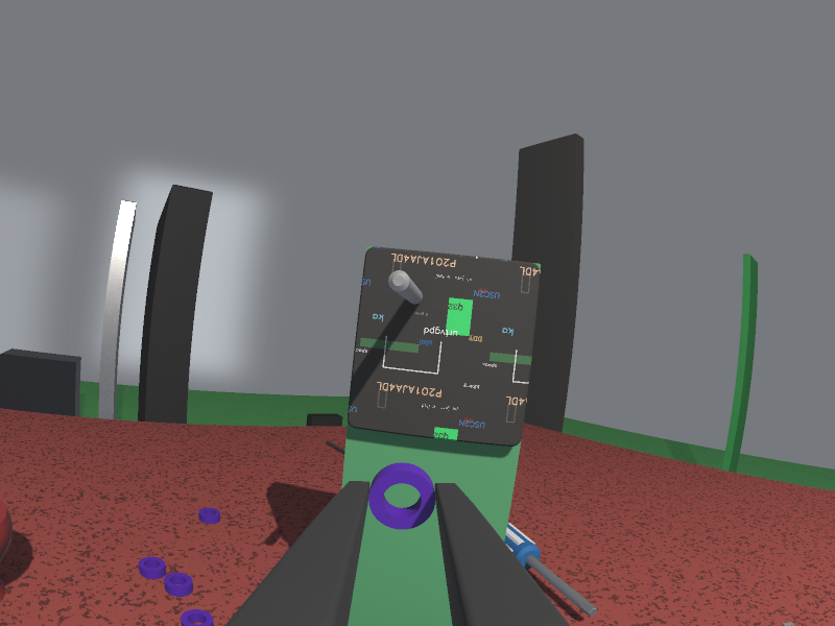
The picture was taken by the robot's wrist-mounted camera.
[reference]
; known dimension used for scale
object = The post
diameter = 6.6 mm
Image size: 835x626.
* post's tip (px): (398, 280)
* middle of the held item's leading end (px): (402, 491)
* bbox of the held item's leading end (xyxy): [370, 462, 433, 519]
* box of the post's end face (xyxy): [392, 274, 403, 285]
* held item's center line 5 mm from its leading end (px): (402, 498)
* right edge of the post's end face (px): (403, 280)
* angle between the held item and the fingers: 0.0°
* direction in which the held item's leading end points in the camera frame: [-0.02, -0.01, 1.00]
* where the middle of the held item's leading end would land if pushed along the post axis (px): (405, 480)
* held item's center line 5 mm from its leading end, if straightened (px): (400, 497)
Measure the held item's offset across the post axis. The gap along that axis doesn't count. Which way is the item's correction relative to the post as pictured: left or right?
Left
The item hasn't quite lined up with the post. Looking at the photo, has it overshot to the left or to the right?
It has overshot to the right.
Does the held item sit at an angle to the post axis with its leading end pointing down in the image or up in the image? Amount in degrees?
3.4° up
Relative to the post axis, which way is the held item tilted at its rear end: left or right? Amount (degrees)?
6.0° right
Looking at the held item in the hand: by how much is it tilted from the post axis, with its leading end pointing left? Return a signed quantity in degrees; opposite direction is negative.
6.0
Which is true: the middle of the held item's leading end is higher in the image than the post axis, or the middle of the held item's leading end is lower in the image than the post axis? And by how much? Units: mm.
63 mm lower
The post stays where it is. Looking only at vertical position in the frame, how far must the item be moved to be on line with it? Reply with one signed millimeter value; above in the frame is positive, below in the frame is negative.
+63 mm
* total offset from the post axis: 63 mm
